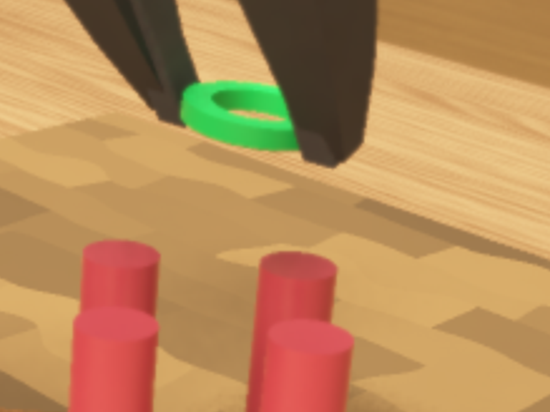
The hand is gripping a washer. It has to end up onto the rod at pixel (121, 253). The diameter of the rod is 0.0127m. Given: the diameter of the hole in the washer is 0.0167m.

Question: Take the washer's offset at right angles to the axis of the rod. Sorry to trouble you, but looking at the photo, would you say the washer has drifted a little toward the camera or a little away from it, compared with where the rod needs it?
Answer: away
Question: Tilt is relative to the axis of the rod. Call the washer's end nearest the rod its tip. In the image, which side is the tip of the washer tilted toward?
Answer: Left
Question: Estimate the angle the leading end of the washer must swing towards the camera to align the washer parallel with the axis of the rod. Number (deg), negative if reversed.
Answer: 1
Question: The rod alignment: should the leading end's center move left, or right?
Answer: left
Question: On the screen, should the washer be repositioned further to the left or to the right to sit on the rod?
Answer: It should be repositioned further to the left.
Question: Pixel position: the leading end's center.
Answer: (255, 126)
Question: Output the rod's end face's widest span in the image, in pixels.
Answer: 77 px
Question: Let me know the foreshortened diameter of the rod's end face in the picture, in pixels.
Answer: 28 px
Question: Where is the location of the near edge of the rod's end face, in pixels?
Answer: (119, 267)
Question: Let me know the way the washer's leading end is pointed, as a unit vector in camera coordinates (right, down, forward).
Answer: [-0.12, 0.91, 0.40]
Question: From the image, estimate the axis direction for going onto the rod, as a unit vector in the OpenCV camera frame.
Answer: [-0.05, 0.92, 0.38]
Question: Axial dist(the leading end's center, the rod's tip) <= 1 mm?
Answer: no
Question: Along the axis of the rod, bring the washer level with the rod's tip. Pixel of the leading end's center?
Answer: (247, 212)
